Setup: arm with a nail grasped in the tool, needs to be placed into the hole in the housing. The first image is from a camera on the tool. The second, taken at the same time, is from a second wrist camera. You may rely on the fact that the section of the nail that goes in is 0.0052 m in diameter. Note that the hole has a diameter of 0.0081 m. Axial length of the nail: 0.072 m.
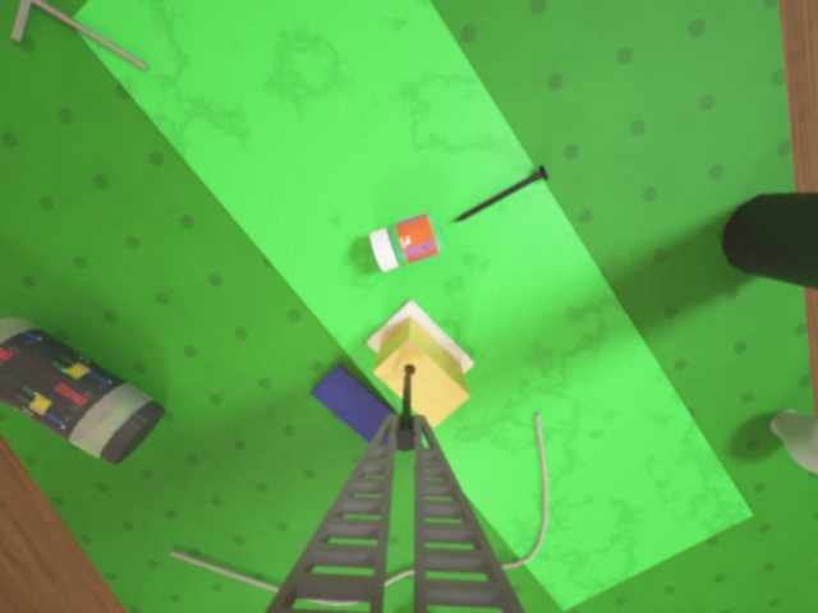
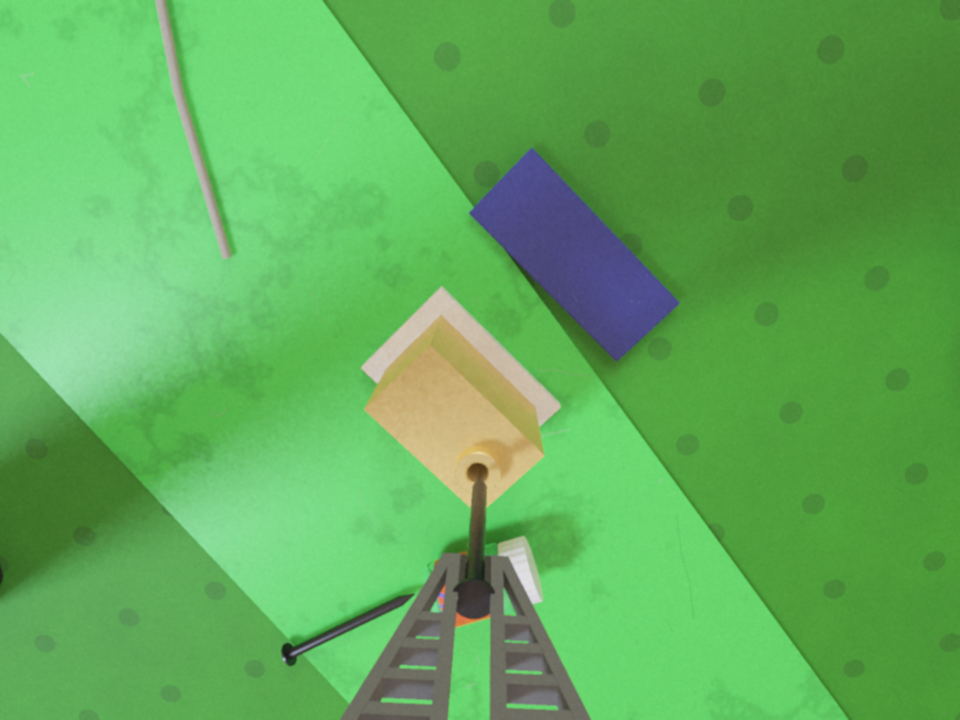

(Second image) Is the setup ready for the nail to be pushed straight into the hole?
Yes. It's lined up and straight, so slide it straight in.
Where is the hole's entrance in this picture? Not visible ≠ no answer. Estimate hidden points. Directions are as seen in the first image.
(409, 370)
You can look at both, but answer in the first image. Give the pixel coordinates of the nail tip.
(407, 372)
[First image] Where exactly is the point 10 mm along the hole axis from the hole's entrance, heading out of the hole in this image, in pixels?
(409, 376)
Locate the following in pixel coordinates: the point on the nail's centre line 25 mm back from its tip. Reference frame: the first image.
(407, 391)
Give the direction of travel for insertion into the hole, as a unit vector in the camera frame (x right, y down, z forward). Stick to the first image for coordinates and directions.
[0.02, -0.26, 0.97]
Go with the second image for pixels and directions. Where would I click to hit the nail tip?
(480, 478)
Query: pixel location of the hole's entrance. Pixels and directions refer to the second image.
(477, 473)
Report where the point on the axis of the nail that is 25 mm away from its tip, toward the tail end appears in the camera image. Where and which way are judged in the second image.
(478, 511)
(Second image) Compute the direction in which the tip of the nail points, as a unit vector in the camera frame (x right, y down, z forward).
[0.02, -0.26, 0.97]
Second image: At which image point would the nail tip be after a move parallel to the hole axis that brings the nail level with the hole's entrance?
(480, 473)
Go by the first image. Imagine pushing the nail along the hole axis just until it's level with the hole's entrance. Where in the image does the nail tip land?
(407, 370)
